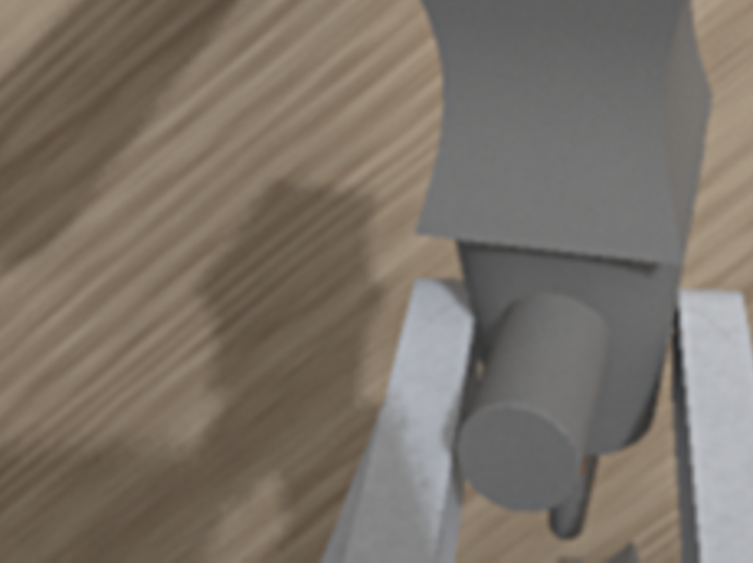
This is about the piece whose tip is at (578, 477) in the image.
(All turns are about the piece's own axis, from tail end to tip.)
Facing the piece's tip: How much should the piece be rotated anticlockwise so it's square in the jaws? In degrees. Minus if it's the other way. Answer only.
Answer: -9.4

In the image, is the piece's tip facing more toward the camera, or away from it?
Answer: away

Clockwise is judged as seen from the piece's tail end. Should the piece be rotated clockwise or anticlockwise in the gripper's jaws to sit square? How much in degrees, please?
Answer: 9.4 degrees anticlockwise

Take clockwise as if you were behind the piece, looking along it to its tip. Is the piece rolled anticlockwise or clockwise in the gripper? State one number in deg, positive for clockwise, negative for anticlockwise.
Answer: 9.4

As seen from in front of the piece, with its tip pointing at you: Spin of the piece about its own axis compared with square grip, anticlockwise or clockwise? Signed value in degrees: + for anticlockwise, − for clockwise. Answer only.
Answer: 9.4
